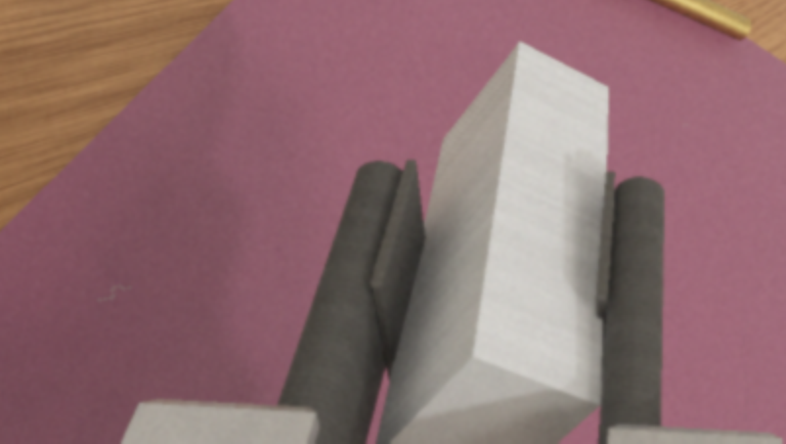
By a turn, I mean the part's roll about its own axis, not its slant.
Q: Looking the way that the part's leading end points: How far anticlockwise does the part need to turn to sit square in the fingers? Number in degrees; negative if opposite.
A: 31.4

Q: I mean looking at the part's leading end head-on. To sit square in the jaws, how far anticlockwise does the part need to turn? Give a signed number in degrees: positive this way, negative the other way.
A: -31.4

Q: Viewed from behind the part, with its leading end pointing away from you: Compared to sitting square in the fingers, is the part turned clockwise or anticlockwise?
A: Clockwise
